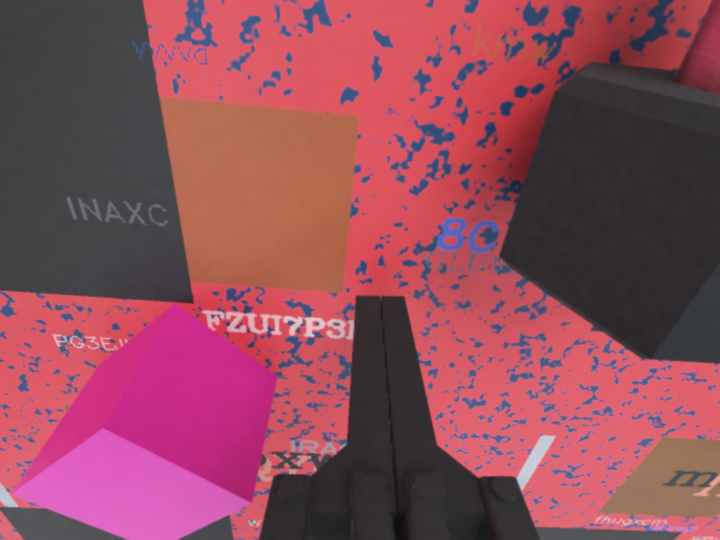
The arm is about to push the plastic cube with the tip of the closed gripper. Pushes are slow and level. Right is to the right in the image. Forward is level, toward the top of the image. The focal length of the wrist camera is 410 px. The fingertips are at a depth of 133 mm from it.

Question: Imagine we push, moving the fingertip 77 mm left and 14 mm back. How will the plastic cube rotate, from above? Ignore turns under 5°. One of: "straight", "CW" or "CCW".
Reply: CCW
